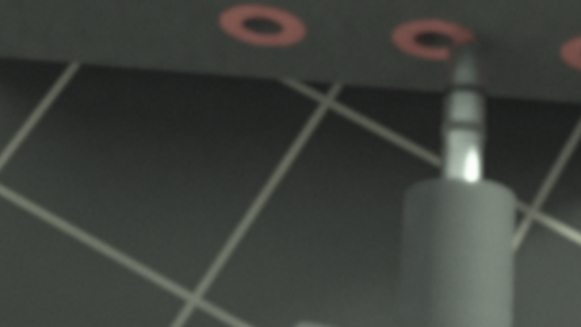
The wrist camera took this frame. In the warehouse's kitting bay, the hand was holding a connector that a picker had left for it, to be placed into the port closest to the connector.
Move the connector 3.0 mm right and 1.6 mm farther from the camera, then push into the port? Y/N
No. That move goes the wrong way. Shift the connector 3.0 mm left and 1.6 mm farther from the camera. Then push it straight in.
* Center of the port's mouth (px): (434, 39)
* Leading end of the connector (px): (467, 46)
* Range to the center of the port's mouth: 11.4 cm
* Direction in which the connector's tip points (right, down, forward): [0.02, -0.93, 0.38]
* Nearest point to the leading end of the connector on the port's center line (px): (433, 52)
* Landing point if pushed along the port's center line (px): (468, 34)
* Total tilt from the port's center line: 1°
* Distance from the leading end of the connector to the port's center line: 3.4 mm
